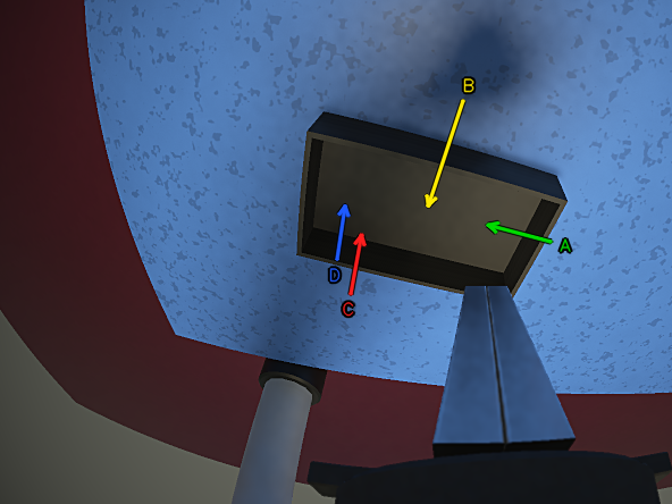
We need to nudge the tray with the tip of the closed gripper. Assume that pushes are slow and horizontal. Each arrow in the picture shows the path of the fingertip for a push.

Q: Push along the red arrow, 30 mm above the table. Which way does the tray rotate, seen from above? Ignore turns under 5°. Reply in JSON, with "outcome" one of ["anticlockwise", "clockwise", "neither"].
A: {"outcome": "clockwise"}
